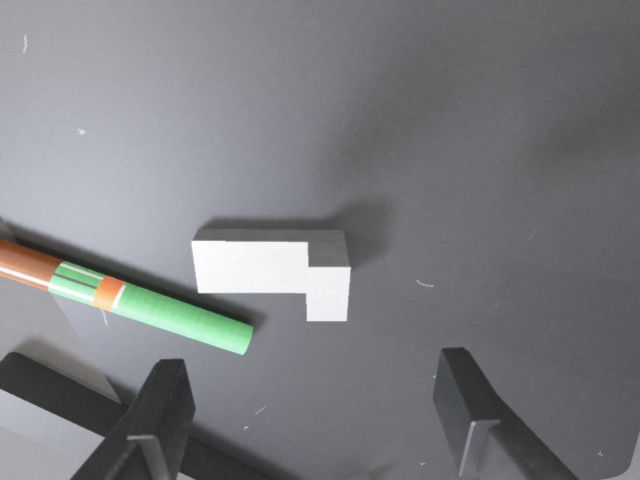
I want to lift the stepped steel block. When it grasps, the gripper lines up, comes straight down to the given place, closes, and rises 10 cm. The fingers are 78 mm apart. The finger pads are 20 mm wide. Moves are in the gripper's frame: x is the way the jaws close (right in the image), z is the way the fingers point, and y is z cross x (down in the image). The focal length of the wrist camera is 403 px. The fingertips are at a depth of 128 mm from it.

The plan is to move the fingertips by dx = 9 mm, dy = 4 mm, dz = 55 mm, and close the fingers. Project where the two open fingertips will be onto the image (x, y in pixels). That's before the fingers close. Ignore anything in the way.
(242, 291) and (418, 285)

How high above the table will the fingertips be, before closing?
33 mm

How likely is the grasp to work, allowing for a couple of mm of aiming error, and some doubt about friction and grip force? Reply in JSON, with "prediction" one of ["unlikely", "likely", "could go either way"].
{"prediction": "could go either way"}
